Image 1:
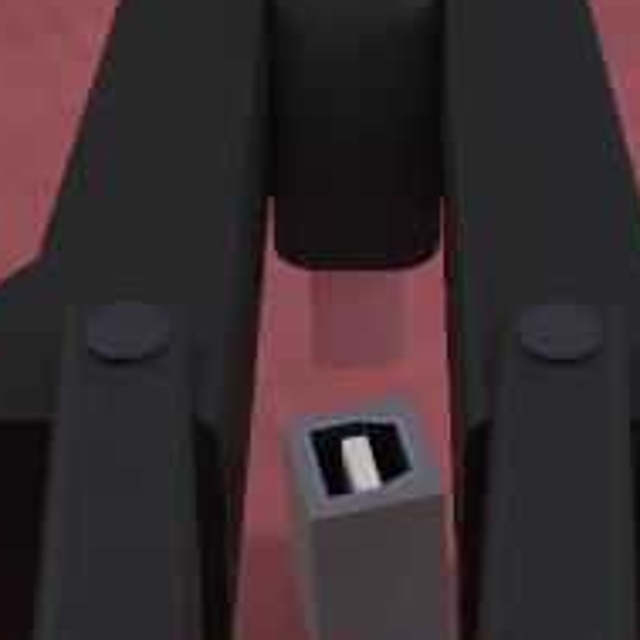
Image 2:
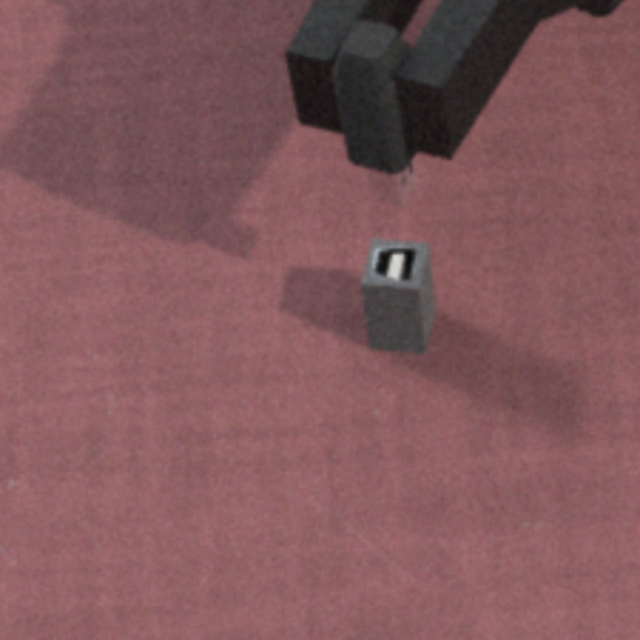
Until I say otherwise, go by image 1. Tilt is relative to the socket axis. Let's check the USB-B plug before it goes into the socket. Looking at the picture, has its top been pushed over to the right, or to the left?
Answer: Right

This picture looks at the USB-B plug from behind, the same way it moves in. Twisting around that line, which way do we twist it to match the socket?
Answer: Counterclockwise.

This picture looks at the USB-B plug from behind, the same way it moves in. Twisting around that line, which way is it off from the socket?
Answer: Clockwise.

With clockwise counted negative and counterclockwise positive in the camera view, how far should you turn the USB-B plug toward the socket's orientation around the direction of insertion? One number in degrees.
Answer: +14°

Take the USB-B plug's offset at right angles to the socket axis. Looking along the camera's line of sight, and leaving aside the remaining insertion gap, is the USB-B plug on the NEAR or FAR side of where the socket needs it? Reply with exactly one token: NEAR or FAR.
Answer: NEAR

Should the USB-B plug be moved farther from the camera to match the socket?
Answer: Yes

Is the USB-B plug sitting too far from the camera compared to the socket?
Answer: No
